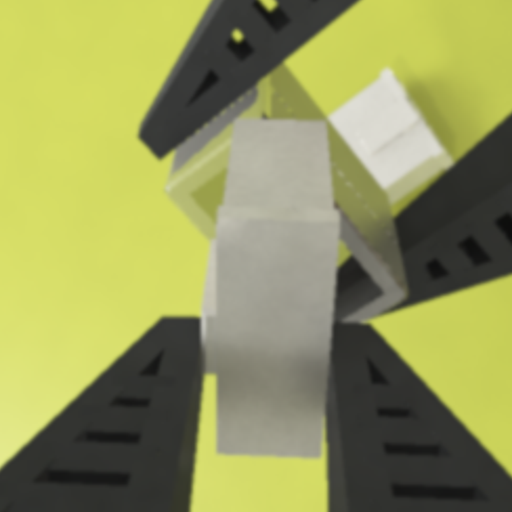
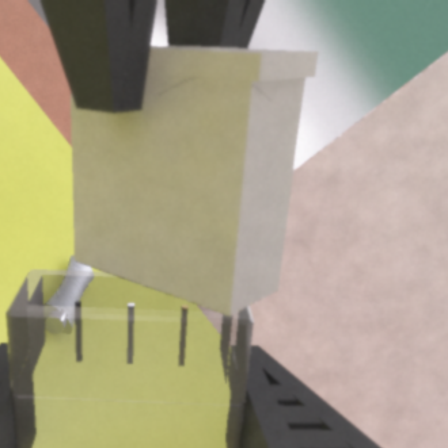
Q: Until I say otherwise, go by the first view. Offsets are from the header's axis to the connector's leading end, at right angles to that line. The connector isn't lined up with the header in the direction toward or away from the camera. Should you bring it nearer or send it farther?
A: Farther
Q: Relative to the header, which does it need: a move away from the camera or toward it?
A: away
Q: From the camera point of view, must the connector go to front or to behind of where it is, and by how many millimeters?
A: To behind, 4.3 mm
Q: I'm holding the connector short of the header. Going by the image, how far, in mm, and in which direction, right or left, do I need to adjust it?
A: 1.4 mm, right
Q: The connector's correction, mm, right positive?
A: 1.4 mm
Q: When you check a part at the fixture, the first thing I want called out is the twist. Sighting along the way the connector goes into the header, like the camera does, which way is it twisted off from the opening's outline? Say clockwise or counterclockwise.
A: clockwise
